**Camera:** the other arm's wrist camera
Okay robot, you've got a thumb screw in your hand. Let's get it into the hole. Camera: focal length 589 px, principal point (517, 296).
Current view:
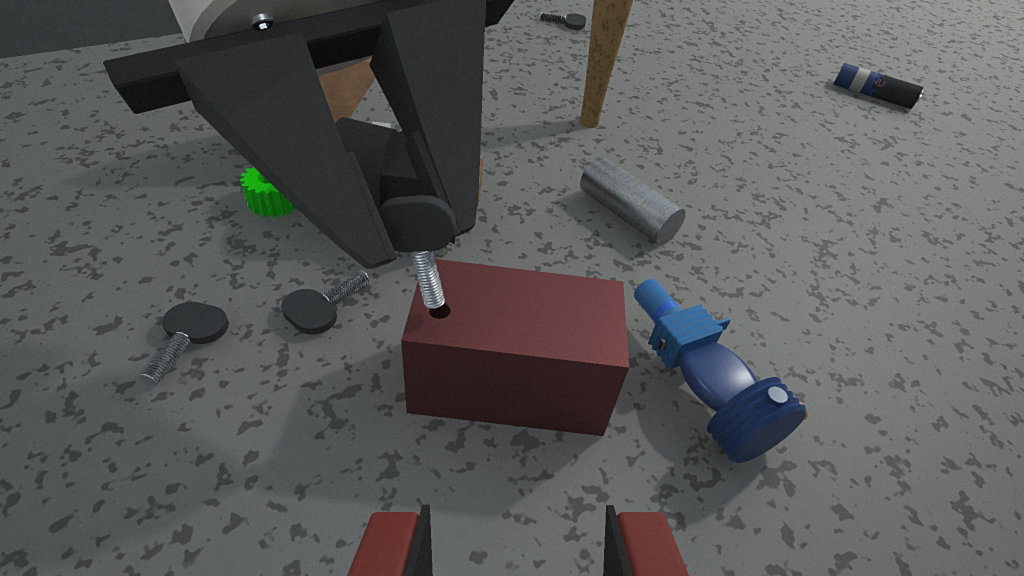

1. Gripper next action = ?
Swing the thumb screw's tail end 11° right and 11° toward the camera, pivoting on its leading end. Move the thumb screw 1 mm right and 1 mm away from the camera. Then guide it straight in.
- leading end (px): (434, 302)
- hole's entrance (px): (439, 310)
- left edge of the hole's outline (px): (428, 310)
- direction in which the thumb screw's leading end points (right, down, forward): [0.12, 0.81, 0.58]
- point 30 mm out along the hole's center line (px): (439, 231)
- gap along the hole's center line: 5 mm
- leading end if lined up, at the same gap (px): (439, 299)
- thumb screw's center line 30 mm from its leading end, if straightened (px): (433, 220)
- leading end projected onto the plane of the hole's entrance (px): (434, 313)
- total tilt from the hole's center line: 16°
